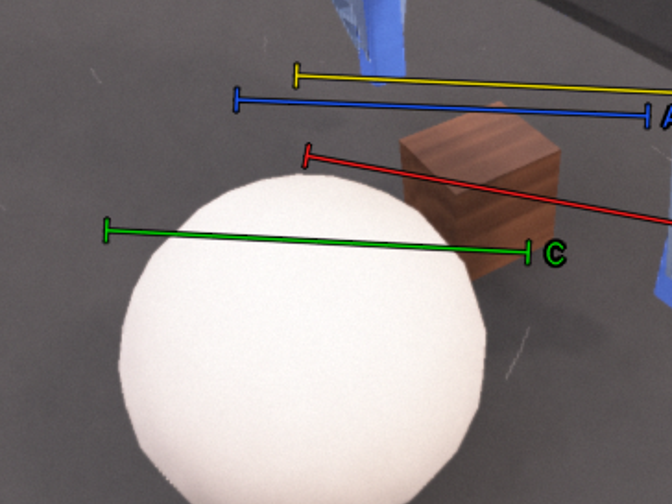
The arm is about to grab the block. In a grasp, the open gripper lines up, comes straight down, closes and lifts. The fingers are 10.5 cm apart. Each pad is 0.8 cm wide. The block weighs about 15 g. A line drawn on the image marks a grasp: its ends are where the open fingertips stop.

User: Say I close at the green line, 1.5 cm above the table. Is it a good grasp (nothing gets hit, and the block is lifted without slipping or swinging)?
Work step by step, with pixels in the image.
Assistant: Open fingertips: [106, 230] and [528, 252]
Way in: clear.
The fingers overlap it by 1.6 cm from their tips.
They only catch its edge, so the first finger pushes it aside.
Answer: No
